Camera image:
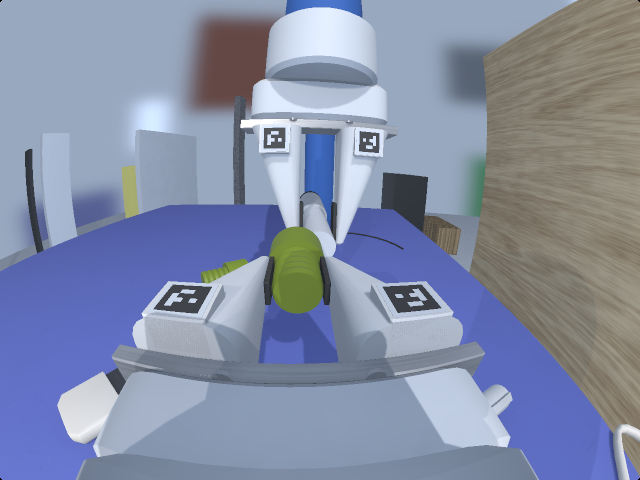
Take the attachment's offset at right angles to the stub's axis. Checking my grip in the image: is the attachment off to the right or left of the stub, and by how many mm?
Left, 13.8 mm

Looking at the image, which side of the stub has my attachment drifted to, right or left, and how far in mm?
Left, 13.8 mm

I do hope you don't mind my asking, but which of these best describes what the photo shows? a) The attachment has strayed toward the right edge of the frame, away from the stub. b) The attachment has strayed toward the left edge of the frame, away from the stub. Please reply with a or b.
b
